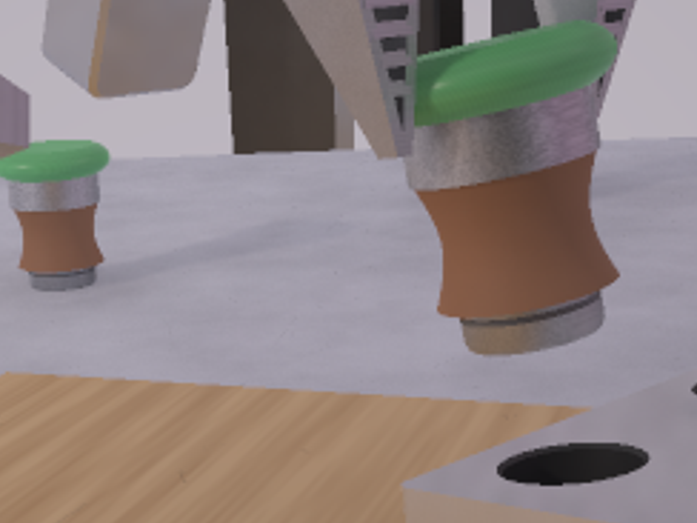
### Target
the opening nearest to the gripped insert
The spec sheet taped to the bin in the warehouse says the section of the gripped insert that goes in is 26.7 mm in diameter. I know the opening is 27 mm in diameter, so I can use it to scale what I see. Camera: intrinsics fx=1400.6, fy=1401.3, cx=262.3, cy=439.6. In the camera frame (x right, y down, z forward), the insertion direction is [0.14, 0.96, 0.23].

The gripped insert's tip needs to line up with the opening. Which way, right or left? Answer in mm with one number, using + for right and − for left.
4.5
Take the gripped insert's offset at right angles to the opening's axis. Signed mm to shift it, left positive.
-4.5 mm
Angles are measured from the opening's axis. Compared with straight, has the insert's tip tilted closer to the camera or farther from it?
Farther from the camera.
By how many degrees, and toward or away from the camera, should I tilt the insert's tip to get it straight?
3 degrees, toward the camera.
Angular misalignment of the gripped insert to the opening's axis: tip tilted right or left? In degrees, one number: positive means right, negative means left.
5
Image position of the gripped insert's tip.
[535, 335]
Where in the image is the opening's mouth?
[572, 462]
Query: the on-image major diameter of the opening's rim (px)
143 px
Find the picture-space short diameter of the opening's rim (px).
38 px
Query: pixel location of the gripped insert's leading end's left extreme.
[469, 347]
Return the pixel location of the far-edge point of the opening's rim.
[569, 444]
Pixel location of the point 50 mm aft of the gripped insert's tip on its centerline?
[485, 71]
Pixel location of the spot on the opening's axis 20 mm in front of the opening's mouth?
[562, 361]
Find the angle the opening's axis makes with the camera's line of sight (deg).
74 degrees
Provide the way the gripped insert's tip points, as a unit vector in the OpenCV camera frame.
[0.23, 0.94, 0.26]
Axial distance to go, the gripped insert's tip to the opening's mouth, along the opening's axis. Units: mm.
25.4 mm
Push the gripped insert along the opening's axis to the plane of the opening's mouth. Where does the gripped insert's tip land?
[548, 462]
